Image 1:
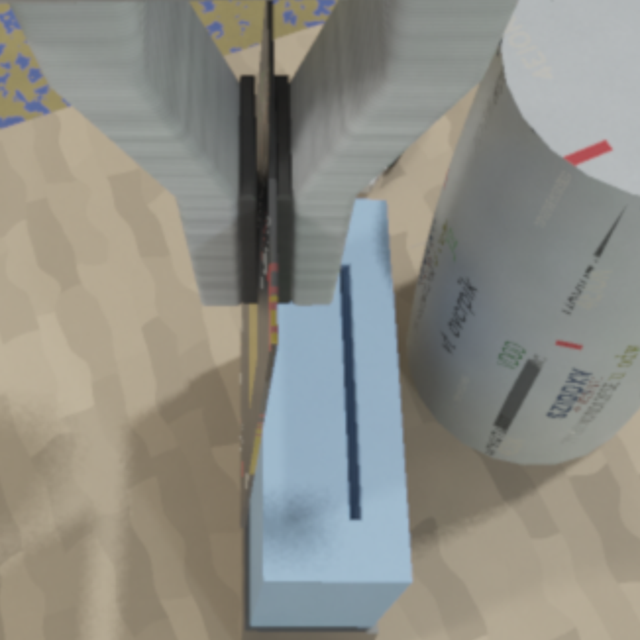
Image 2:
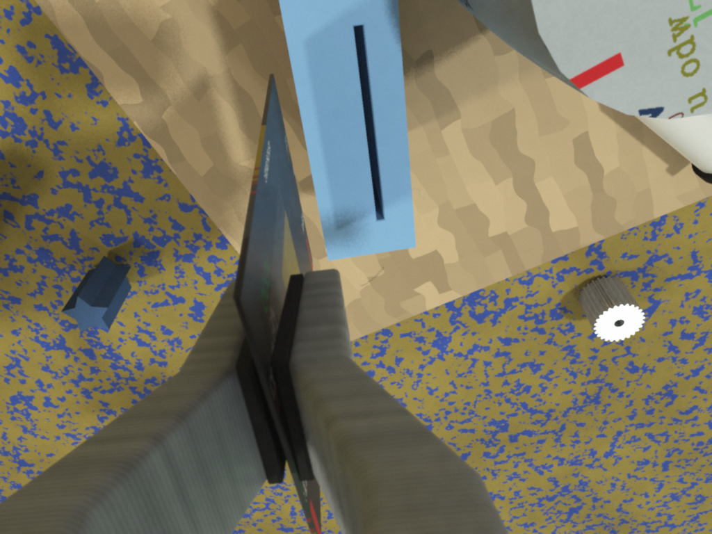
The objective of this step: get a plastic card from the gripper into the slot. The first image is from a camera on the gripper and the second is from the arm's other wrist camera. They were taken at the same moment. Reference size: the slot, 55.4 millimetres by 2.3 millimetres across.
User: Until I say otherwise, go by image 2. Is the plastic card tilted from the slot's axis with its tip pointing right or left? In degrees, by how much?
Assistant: 0 degrees

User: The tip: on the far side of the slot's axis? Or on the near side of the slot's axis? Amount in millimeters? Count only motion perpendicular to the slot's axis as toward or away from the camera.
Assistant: Far side, 5.7 mm

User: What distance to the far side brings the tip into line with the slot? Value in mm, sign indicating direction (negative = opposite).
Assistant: -5.7

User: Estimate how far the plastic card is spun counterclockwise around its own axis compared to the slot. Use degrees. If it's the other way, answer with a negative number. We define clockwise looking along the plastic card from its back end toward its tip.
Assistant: 0
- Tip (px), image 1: (243, 389)
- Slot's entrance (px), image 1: (349, 384)
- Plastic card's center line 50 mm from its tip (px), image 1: (256, 273)
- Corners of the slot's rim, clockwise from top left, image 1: (339, 264), (349, 264), (361, 519), (349, 518)
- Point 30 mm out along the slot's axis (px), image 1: (371, 325)
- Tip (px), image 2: (293, 176)
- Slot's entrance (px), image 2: (370, 133)
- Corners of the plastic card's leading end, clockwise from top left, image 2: (271, 79), (274, 79), (311, 255), (308, 256)
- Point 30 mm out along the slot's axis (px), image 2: (384, 181)
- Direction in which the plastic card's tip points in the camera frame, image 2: [-0.08, -0.57, 0.82]
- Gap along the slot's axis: 9.3 mm
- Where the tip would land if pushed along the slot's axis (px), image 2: (293, 162)
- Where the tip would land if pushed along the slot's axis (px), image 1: (241, 405)

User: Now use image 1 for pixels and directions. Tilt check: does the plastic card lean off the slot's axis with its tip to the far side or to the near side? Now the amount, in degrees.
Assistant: 0 degrees
